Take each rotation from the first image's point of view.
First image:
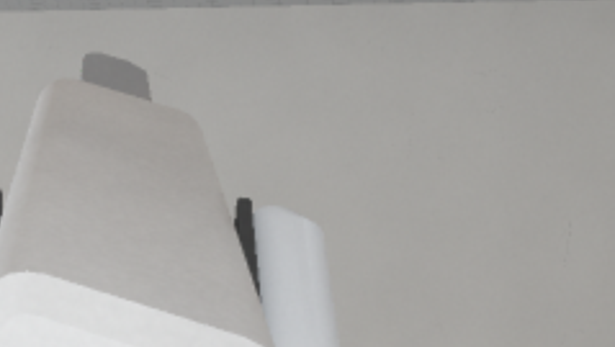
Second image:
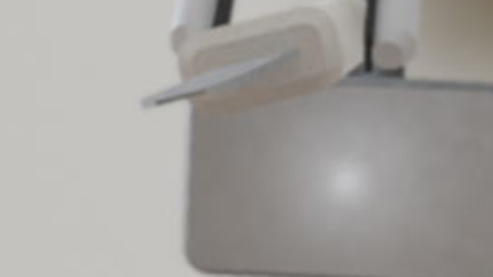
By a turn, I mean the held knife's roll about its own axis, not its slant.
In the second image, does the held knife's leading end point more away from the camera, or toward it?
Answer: Toward
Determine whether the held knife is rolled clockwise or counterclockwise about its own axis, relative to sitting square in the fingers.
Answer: Clockwise
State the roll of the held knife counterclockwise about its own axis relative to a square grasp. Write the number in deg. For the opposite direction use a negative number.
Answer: -15
